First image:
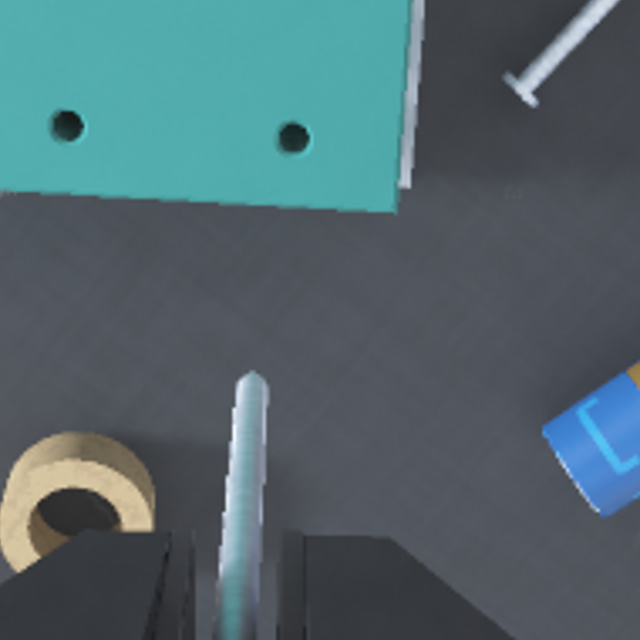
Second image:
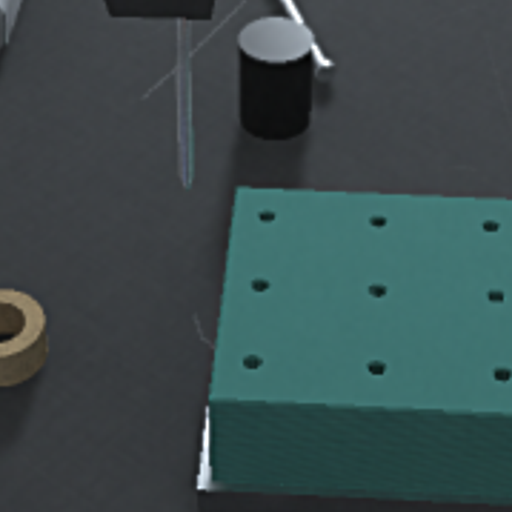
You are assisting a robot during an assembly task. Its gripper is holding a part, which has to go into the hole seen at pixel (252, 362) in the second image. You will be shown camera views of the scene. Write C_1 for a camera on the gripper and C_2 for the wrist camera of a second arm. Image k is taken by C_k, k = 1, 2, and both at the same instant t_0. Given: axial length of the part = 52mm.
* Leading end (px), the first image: (253, 372)
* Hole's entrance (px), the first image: (294, 139)
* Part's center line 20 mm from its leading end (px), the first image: (246, 476)
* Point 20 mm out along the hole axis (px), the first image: (284, 185)
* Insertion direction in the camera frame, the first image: [0.04, -0.40, 0.92]
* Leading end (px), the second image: (186, 191)
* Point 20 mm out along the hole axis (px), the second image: (252, 276)
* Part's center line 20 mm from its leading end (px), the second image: (183, 92)
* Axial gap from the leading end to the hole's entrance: 36.9 mm
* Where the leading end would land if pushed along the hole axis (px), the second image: (190, 354)
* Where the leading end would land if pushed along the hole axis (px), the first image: (277, 248)
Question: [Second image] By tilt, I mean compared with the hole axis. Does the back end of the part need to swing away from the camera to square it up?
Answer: Yes
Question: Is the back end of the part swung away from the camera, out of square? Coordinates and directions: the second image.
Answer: No
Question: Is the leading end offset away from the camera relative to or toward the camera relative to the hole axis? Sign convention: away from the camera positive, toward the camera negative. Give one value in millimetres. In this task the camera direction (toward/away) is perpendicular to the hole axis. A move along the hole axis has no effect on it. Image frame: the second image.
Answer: 2.2
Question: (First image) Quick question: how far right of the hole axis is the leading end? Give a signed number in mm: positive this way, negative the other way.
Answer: -1.7
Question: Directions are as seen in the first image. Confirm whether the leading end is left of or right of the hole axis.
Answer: Left
